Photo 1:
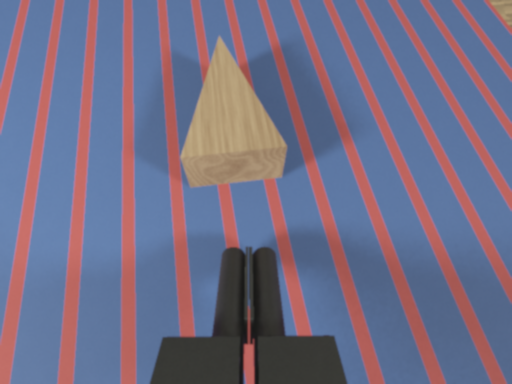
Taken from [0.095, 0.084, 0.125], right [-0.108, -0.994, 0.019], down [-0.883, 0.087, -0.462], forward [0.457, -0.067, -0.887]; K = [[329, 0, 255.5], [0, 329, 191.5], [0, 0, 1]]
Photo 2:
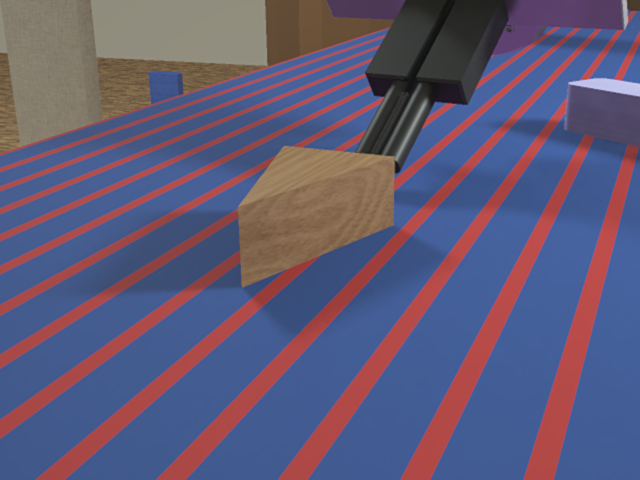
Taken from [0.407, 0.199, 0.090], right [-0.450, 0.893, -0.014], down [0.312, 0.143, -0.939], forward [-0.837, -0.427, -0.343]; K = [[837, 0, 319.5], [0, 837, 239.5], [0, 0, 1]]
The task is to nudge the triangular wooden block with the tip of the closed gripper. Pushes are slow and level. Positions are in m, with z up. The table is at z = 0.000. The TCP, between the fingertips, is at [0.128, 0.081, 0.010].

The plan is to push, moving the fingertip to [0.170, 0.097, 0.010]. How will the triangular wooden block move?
It slides, and turns clockwise by about 15° (seen from above).

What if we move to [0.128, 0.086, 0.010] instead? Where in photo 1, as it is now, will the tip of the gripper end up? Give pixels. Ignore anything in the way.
[234, 259]

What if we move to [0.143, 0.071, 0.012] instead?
[270, 216]

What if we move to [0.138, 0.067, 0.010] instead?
[281, 229]
